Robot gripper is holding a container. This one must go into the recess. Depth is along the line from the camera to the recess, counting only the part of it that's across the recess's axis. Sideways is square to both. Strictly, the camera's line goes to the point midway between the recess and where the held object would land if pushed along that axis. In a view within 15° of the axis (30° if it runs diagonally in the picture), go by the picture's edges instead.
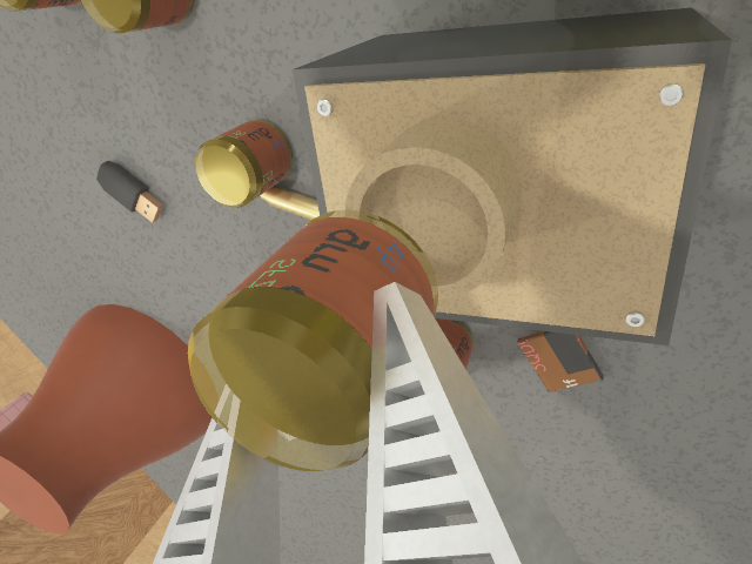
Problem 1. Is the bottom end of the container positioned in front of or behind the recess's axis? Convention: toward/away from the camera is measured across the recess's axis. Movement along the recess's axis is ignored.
in front
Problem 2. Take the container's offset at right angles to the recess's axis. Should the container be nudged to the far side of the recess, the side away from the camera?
Yes
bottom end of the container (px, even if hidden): [365, 277]
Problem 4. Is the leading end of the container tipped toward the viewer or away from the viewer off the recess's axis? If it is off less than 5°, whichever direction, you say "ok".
ok
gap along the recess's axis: 28 mm
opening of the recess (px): [420, 229]
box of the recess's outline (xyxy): [359, 165, 487, 286]
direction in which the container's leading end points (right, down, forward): [0.35, -0.51, 0.79]
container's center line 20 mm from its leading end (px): [318, 341]
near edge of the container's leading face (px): [397, 231]
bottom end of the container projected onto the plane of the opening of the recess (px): [411, 216]
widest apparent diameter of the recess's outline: 134 px
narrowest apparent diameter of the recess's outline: 115 px
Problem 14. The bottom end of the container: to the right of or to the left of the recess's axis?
left
